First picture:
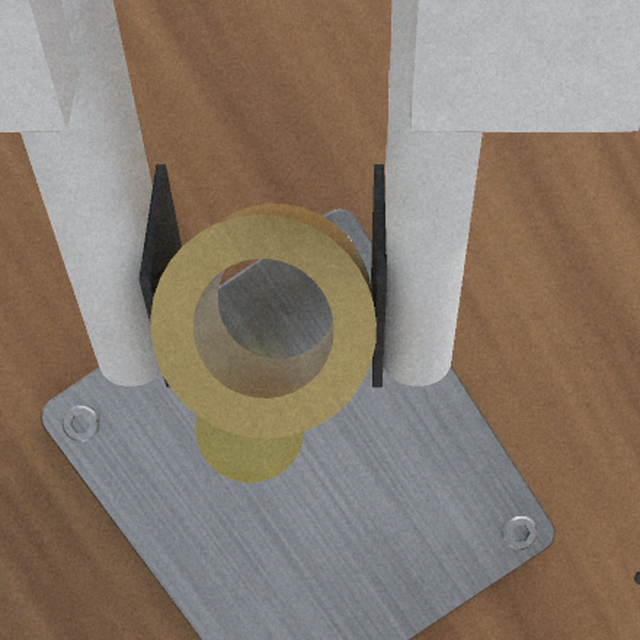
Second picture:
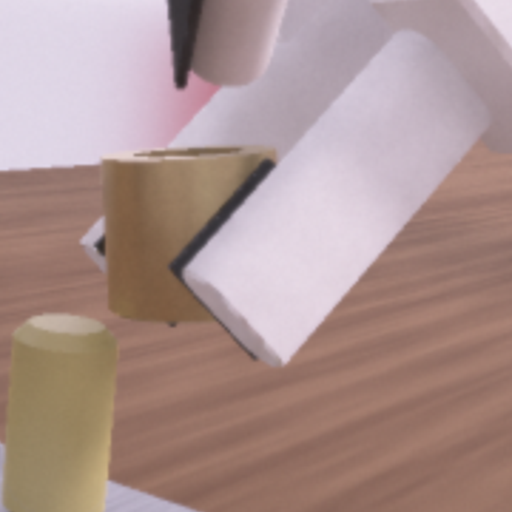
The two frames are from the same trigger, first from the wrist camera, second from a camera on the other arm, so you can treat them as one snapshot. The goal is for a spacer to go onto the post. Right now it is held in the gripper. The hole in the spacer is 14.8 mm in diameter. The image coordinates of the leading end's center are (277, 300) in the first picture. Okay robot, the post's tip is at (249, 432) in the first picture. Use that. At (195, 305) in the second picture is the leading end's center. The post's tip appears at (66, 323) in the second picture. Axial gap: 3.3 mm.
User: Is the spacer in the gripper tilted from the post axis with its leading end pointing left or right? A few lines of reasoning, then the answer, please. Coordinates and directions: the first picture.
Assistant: Leading end at (277, 300)
20 mm back along its center line: (264, 328)
If it were straight, that would be at (280, 307)
The difference has a component of 16.5 px left
At about 9.52 px/mm, that's 16.5 / 9.52 = 1.7 mm
Its tail end leans asin(1.7 / 20) = 5° that way, so its leading end points right
So: right

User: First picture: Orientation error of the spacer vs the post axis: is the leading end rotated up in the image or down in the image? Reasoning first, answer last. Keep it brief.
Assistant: Leading end at (277, 300)
20 mm back along its center line: (264, 328)
If it were straight, that would be at (280, 307)
The difference has a component of 21.0 px down in the image
At about 9.55 px/mm, that's 21.0 / 9.55 = 2.2 mm
Its tail end leans asin(2.2 / 20) = 6° that way, so its leading end points up in the image
So: up

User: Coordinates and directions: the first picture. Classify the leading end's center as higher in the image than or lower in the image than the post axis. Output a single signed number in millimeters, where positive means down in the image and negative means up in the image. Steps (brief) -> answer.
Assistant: Leading end at (277, 300), post at (249, 432)
Gap along the axis ≈ 3.3 mm
Pushed straight on, it lands at (276, 299)
Its miss has a component of 132.1 px up in the image
Scale that way ≈ 7.75 px/mm
Offset = 132.1 / 7.75 = 17.0 mm
So: -17.0
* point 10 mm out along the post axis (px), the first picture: (249, 445)
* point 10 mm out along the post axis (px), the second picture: (72, 251)
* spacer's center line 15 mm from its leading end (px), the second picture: (189, 196)
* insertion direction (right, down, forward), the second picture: [-0.07, 0.99, 0.11]
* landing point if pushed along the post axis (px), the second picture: (193, 329)

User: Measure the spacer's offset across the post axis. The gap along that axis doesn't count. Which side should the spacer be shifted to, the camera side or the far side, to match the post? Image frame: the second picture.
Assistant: The camera side, 3.7 mm.

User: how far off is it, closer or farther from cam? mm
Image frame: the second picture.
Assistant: farther, 3.7 mm
